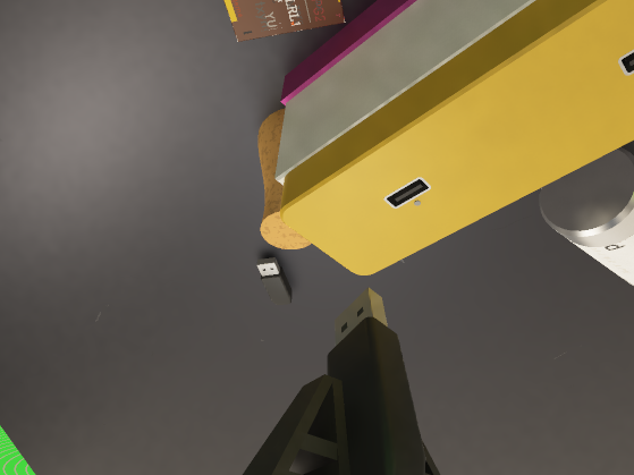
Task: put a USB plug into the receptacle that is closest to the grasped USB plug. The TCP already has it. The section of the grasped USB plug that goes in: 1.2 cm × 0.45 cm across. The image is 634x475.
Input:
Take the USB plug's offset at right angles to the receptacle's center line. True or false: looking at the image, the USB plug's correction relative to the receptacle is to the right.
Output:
True
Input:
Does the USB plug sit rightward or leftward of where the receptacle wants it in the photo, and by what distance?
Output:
Leftward, 16.4 mm
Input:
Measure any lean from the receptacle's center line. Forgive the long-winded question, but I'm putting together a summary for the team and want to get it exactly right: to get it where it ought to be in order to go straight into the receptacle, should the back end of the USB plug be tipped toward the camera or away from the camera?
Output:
Away
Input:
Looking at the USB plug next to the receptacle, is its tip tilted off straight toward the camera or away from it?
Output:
Its tip is tilted off away from the camera.
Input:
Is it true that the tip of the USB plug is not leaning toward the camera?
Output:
Yes
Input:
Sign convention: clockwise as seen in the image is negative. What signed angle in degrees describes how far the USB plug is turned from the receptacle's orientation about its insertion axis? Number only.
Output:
8
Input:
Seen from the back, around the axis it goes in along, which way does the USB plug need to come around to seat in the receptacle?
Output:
Clockwise
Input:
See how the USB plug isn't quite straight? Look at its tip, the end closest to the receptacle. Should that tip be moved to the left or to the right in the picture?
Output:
Right
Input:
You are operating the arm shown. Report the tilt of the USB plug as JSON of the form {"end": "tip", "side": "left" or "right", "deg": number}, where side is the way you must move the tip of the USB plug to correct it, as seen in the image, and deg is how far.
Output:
{"end": "tip", "side": "right", "deg": 4}
